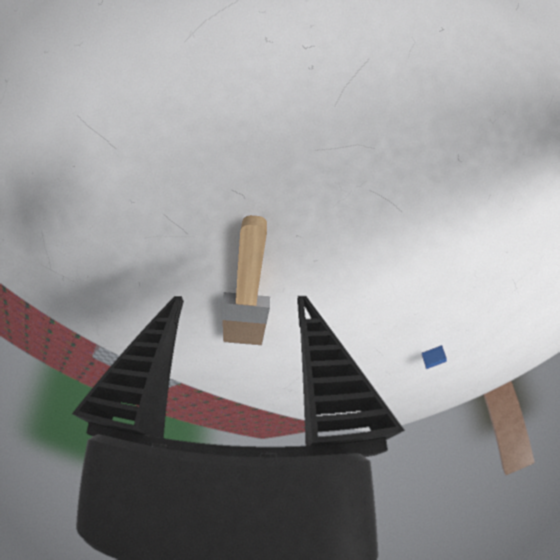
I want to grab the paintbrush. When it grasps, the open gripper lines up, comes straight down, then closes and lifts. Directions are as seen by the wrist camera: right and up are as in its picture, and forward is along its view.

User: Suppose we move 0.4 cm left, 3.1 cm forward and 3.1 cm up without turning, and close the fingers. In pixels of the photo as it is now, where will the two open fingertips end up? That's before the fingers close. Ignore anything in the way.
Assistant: (194, 247) and (288, 245)

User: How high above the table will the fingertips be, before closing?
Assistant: 2.5 cm

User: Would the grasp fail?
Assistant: Yes.
